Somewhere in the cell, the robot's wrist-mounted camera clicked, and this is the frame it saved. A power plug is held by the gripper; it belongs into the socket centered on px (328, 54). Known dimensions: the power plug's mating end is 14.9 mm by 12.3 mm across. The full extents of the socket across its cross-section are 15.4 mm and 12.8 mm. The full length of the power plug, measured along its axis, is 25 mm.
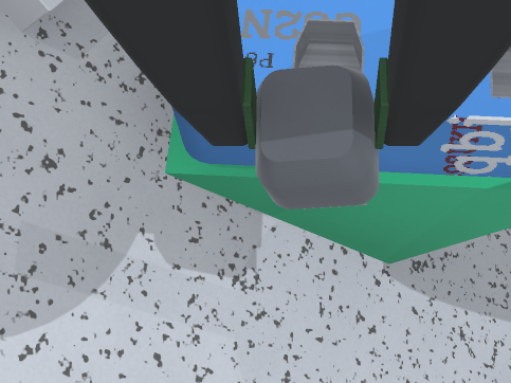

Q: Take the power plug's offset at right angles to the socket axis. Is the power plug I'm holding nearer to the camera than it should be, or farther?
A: It's nearer than it should be.
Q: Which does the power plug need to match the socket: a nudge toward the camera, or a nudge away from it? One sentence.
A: It needs a nudge away from the camera.
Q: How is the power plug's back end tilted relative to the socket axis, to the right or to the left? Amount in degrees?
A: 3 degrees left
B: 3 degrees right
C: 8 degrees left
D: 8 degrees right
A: C
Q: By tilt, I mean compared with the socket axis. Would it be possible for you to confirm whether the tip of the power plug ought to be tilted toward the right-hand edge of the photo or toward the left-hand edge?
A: It ought to be tilted toward the left-hand edge.
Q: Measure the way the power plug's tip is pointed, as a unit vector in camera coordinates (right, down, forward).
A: [0.17, 0.39, 0.91]
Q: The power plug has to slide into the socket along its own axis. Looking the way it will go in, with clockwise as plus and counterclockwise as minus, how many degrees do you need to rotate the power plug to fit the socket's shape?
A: +4°
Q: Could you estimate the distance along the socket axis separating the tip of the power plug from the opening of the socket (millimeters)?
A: 2.9
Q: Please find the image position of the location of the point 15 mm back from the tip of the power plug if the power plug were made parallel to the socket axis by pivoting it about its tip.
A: (330, 127)
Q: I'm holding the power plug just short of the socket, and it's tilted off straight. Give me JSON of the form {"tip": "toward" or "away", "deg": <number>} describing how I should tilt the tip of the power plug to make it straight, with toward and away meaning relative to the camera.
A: {"tip": "toward", "deg": 6}
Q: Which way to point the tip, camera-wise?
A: Toward the camera.
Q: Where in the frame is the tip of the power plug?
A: (331, 167)
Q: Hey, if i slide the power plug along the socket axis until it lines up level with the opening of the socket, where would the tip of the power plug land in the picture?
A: (331, 174)
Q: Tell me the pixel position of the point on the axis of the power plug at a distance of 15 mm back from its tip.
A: (317, 136)
